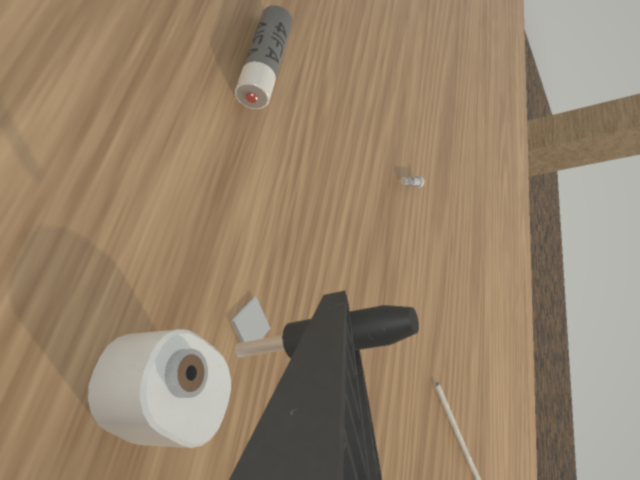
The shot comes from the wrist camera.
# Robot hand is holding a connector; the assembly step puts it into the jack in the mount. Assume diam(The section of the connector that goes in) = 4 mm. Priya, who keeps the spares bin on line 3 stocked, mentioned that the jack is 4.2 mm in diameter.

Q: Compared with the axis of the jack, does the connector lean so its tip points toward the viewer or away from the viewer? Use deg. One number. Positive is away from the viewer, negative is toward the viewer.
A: -4
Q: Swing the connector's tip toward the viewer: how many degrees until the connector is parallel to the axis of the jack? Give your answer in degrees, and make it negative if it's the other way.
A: -4
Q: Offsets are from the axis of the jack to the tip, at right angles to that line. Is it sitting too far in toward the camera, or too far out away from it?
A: Too far out away from it
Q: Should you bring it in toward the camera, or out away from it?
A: In toward the camera
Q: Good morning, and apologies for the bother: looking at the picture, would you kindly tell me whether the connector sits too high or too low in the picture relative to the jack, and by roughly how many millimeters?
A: Too high, by 5.5 mm
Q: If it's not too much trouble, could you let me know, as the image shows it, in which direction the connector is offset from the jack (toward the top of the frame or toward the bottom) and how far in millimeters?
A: Toward the top of the frame, 5.5 mm
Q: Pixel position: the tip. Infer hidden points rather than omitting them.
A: (237, 350)
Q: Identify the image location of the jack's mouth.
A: (191, 373)
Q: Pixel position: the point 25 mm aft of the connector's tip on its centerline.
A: (315, 337)
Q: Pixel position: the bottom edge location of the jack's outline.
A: (191, 380)
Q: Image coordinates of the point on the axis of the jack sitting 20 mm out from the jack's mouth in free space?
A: (247, 370)
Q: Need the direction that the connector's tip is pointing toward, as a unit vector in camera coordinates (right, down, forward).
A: [-0.88, 0.22, 0.42]
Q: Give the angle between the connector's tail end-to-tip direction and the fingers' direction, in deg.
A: 71
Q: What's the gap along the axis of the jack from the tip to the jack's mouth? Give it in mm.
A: 10.4 mm
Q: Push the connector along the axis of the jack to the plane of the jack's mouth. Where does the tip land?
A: (210, 352)
